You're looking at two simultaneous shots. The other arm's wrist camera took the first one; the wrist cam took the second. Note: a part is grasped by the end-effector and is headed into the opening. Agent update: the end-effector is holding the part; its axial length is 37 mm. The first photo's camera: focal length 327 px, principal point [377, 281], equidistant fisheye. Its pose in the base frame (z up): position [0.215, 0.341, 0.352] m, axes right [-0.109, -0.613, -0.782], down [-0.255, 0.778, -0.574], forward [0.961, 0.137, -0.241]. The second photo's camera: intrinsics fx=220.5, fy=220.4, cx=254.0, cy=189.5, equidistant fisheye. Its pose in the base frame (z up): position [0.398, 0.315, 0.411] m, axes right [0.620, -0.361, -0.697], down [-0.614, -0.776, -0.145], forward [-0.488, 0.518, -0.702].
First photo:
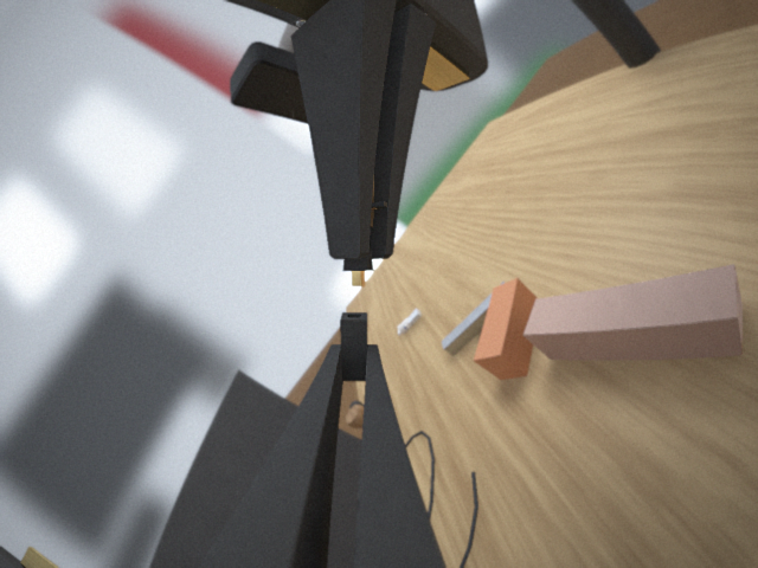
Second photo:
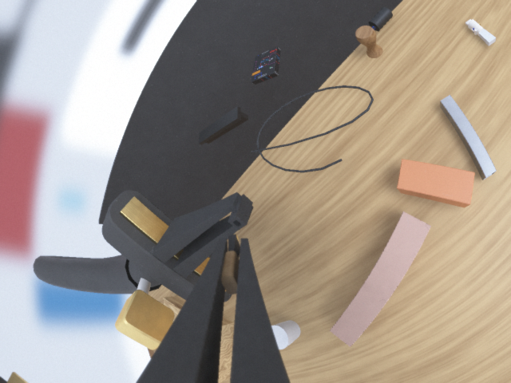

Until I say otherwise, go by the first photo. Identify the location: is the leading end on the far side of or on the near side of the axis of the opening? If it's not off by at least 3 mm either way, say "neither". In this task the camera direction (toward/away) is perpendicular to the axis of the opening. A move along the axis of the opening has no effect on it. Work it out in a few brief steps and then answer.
The first photo: leading end at [358, 286], opening at [354, 315]
The second photo: leading end at [235, 237], opening at [237, 223]
Let g be the gap along the axis, d the offset away from the first photo's camera, and s the offset to the right in the first photo
s ≈ 1.6 mm
In the first photo it looks 9.3 mm out along the axis: 0.94 g + 0.35 d = 9.3
In the second photo it looks 7.6 mm out along the axis: 0.67 g - 0.67 d + 0.31 s = 7.6
Solving: g = 10.1 mm, d = -0.5 mm
Answer: neither

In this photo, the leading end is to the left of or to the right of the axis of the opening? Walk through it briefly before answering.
Leading end at [358, 286], opening at [354, 315]
Gap along the axis ≈ 10.1 mm
Pushed straight in, it lands at [358, 315]
Its miss has a component of 4.9 px right
Scale that way ≈ 3.01 px/mm
Offset = 4.9 / 3.01 = 1.6 mm
Answer: right

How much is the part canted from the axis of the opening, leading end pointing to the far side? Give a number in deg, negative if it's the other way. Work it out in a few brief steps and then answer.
Leading end at [358, 286]
10 mm back along its center line: [358, 255]
If it were straight, that would be at [357, 256]
The difference has a component of 1.3 px to the far side
At about 0.56 px/mm, that's 1.3 / 0.56 = 2.3 mm
Its rear end leans asin(2.3 / 10) = 13° that way, so its leading end points to the near side
Answer: -13

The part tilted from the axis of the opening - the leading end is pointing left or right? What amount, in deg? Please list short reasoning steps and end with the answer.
Leading end at [358, 286]
10 mm back along its center line: [358, 255]
If it were straight, that would be at [357, 256]
The difference has a component of 0.1 px right
At about 3.13 px/mm, that's 0.1 / 3.13 = 0.0 mm
Its rear end leans asin(0.0 / 10) = 0° that way
Answer: 0°

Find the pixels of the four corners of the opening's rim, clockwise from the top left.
[347, 313], [361, 313], [360, 317], [346, 317]

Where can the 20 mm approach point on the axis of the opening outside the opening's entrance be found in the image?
[352, 256]

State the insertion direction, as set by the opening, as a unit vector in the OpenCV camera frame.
[0.00, 0.97, 0.26]

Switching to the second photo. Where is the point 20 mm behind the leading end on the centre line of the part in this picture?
[232, 260]

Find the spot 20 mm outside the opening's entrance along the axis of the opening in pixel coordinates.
[229, 247]

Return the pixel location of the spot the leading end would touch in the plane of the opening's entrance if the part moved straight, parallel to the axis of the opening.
[238, 225]

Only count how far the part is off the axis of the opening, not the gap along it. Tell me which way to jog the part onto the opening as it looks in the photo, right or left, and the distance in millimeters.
Left, 1.3 millimeters

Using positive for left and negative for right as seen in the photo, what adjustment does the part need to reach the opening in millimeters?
+1.3 mm

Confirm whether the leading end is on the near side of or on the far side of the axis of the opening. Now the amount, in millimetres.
1.1 mm to the far side
